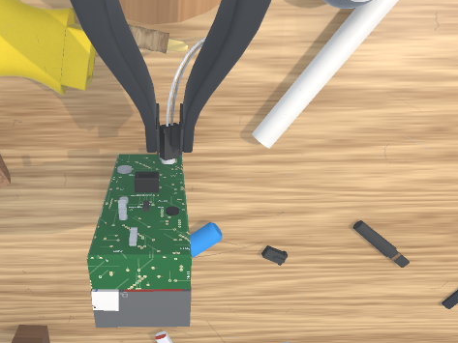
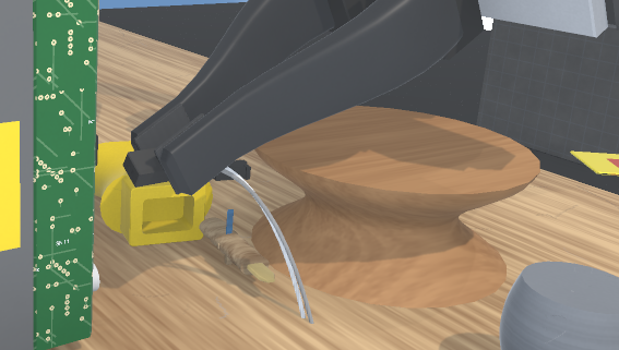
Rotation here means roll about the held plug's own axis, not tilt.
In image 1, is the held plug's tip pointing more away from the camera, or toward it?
away

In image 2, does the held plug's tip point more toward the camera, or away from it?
toward

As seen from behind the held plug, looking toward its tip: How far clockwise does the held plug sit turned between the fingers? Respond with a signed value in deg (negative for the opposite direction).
-29.8
